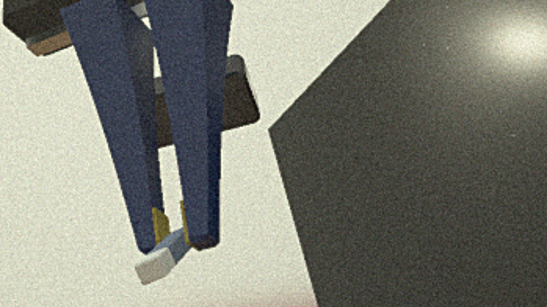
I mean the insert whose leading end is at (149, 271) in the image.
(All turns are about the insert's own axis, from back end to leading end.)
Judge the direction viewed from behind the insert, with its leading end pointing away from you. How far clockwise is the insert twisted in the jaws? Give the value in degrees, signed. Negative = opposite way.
8
